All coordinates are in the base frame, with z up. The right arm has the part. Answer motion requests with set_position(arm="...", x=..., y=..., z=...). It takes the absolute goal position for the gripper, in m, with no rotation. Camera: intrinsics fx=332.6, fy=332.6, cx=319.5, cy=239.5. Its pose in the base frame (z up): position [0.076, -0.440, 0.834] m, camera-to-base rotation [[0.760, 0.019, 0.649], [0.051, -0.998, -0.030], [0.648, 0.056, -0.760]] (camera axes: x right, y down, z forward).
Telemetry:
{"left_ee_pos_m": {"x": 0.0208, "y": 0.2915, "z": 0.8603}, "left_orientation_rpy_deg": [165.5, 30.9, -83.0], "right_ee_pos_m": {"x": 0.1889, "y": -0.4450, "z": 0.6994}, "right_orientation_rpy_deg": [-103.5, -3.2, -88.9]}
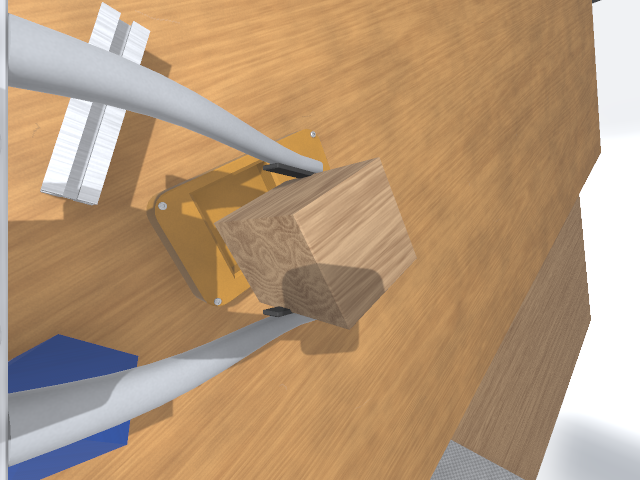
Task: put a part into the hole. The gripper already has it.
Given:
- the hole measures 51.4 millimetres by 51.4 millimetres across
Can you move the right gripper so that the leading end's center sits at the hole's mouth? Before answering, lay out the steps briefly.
Now at {"x": 0.1889, "y": -0.4450, "z": 0.6994}
Move by {"x": 0.0017, "y": 0.0132, "z": -0.0270}
x: 0.1889 + 0.0017 = 0.1906
y: -0.4450 + 0.0132 = -0.4318
z: 0.6994 - 0.0270 = 0.6724
Answer: set_position(arm="right", x=0.1906, y=-0.4318, z=0.6724)

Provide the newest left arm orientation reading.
[165.5, 30.9, -83.0]
